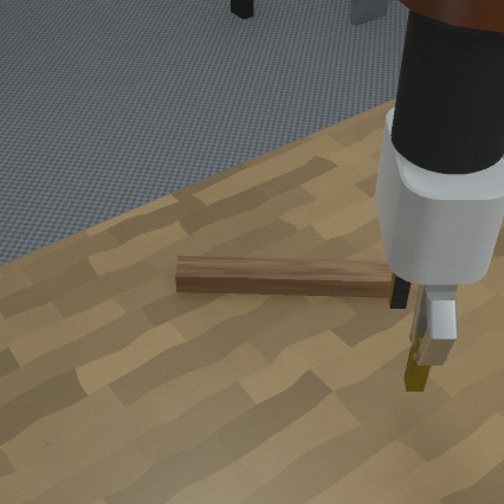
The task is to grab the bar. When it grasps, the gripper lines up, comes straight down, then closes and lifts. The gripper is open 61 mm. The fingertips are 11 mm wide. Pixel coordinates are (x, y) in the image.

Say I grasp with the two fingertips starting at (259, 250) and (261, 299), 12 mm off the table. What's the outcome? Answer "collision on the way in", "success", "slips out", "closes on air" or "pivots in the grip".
success
